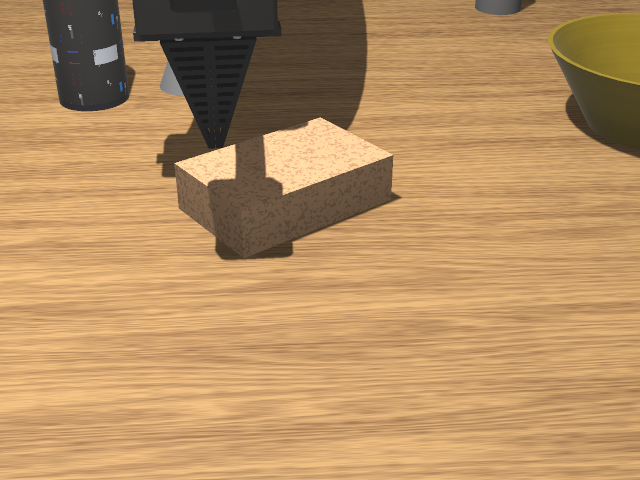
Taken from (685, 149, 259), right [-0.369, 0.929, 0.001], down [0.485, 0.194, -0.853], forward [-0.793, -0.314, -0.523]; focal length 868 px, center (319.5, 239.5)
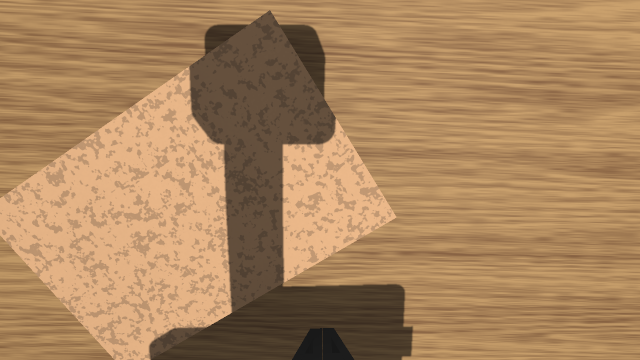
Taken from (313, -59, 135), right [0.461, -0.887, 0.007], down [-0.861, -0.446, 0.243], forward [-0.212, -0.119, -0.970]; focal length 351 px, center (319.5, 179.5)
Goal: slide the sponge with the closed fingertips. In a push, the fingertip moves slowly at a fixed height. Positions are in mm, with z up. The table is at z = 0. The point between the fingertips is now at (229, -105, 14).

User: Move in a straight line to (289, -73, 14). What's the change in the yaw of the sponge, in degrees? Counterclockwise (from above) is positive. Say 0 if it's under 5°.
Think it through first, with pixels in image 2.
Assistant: The push goes from (322, 339) to (321, 172).
In image 2, it goes mostly up.
The center of mass is at (204, 200).
The push's line passes right of the center of mass.
Pushing up, right of the center of mass, turns it counterclockwise.
Answer: 26
